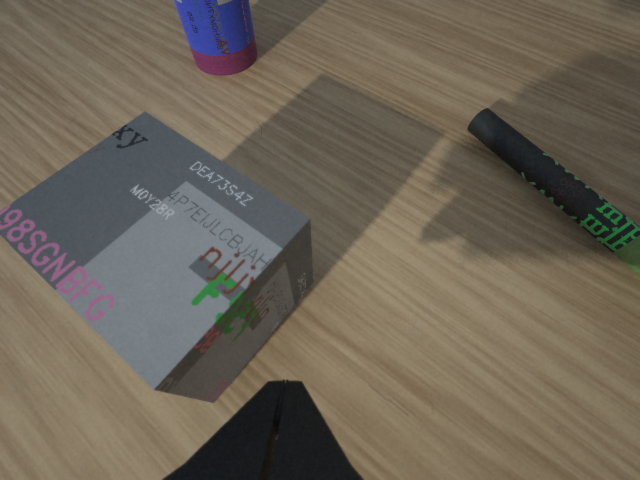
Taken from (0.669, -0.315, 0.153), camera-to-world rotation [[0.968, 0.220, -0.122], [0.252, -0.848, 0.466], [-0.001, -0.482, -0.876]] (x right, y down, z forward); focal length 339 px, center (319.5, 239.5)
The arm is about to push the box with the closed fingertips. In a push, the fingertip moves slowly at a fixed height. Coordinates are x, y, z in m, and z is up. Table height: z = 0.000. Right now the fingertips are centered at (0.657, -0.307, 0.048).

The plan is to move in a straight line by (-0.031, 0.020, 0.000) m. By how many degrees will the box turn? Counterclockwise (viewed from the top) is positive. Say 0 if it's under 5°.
0
